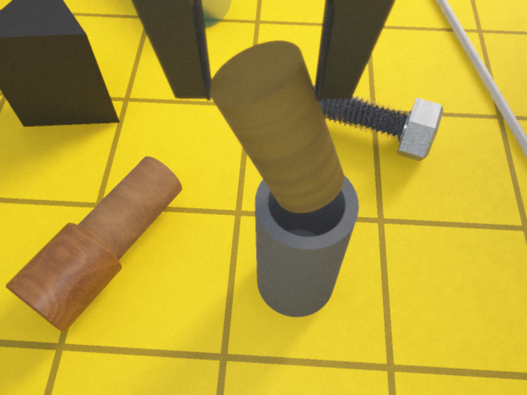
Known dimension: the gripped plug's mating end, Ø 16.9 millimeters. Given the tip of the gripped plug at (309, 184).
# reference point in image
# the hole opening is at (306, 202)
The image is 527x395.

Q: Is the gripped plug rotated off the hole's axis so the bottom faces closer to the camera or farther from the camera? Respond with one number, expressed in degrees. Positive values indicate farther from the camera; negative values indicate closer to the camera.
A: -7
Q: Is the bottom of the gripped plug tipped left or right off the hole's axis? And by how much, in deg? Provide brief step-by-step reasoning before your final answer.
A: Bottom at (309, 184)
30 mm back along its center line: (256, 76)
If it were straight, that would be at (322, 88)
The difference has a component of 69.0 px left
At about 5.75 px/mm, that's 69.0 / 5.75 = 12.0 mm
Its back end leans asin(12.0 / 30) = 24° that way, so its bottom points right
Final answer: right, 24°
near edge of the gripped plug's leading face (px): (303, 212)
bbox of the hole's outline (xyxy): [268, 170, 345, 236]
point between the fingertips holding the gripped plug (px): (263, 91)
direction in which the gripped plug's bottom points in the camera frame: [0.37, 0.63, 0.68]
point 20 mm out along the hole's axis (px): (314, 150)
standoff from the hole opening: 7.2 mm
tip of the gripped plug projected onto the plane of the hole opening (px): (306, 201)
